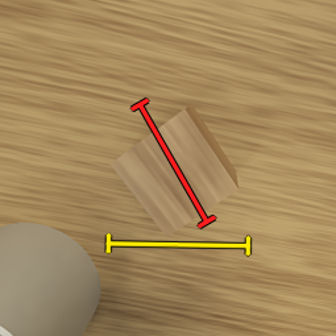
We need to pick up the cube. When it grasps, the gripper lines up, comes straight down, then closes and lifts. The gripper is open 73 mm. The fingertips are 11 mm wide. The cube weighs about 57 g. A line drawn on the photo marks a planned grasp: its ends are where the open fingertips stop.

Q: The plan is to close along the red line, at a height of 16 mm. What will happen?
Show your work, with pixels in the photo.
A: Open fingertips: [139, 104] and [206, 221]
Way in: clear.
The fingers overlap it by 30 mm from their tips.
Width at the pads: 47 mm
Once gripped, the pads press on it about 5° from head-on.
Weight: about 57 g
Center of mass: [179, 168], 3 mm horizontally from the middle of where it's gripped
The pads can hold that.
Answer: It's held firmly, and lifts cleanly.
